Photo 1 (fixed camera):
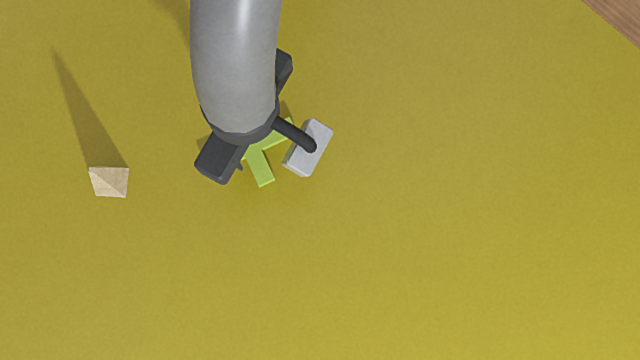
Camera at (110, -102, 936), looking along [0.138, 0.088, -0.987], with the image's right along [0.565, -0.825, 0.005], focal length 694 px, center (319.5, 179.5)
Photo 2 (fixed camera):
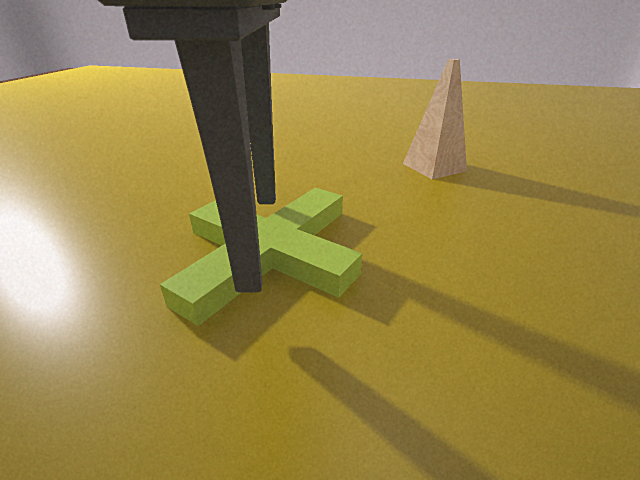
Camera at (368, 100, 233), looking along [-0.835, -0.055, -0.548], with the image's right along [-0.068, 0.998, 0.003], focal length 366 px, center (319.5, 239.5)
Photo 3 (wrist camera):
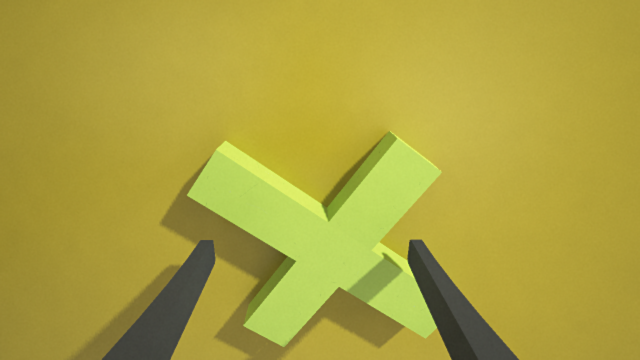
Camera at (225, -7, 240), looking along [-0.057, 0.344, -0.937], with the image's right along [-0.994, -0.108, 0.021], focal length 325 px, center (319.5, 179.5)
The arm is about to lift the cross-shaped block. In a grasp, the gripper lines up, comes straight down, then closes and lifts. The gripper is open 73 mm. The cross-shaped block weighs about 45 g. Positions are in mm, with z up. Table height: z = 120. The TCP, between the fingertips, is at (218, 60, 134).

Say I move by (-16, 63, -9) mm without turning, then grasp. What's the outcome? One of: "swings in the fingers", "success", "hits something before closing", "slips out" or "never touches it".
never touches it
